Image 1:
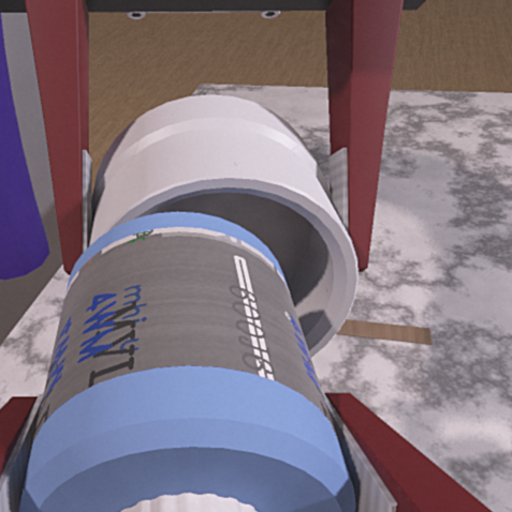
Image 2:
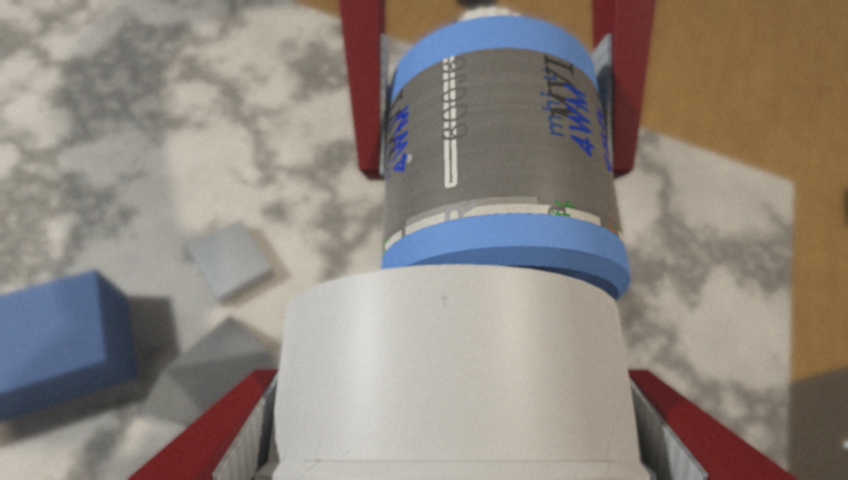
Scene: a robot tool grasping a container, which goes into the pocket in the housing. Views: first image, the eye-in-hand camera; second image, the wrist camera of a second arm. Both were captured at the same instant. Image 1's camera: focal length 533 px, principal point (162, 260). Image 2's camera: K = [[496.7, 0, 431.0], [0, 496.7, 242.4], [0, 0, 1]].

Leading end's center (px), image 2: (502, 305)
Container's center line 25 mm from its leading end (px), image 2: (494, 177)
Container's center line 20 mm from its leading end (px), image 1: (179, 379)
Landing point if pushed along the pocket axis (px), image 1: (175, 292)
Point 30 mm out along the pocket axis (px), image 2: (447, 170)
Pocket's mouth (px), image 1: (219, 299)
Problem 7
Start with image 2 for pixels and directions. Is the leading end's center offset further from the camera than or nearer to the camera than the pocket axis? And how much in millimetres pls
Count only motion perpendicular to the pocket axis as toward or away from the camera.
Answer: 1 mm nearer
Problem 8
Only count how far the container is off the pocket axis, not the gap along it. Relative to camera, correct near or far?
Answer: Far
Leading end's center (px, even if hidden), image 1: (175, 300)
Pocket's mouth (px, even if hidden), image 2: (450, 321)
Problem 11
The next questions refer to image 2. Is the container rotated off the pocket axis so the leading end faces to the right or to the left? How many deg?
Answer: 0.0°
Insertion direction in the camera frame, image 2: [0.00, 0.91, -0.40]
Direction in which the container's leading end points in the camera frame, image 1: [-0.01, -0.58, 0.82]
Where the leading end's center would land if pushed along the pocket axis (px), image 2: (503, 318)
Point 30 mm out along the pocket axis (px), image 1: (239, 425)
